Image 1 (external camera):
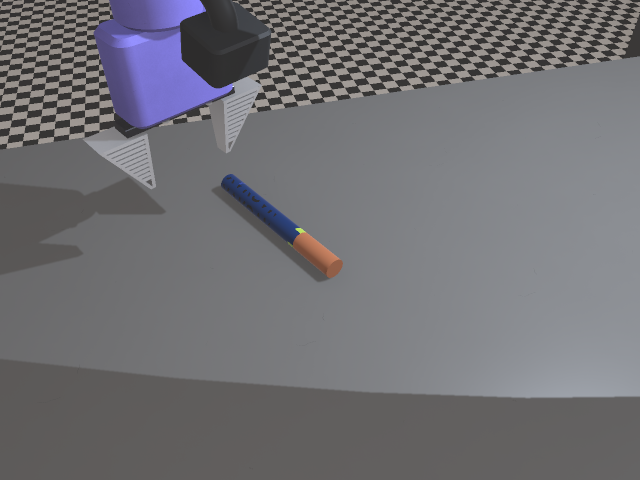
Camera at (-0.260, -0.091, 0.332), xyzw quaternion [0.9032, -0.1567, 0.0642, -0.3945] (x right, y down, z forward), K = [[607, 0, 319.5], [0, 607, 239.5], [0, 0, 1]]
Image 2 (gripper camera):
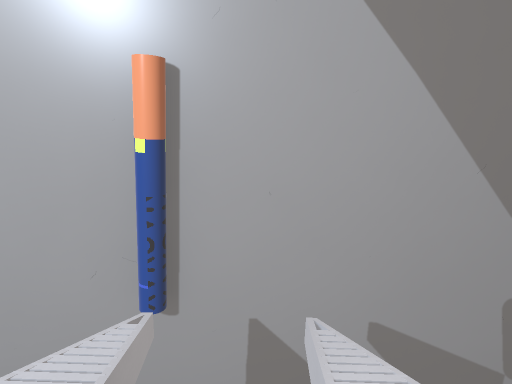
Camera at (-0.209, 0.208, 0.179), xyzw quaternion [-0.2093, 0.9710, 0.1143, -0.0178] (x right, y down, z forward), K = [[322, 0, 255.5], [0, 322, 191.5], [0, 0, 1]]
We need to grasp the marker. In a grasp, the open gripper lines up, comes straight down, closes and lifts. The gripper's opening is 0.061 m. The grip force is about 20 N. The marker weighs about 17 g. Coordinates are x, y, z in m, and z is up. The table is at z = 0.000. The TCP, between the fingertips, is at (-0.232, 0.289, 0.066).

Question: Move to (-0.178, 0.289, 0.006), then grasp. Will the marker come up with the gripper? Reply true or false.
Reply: true
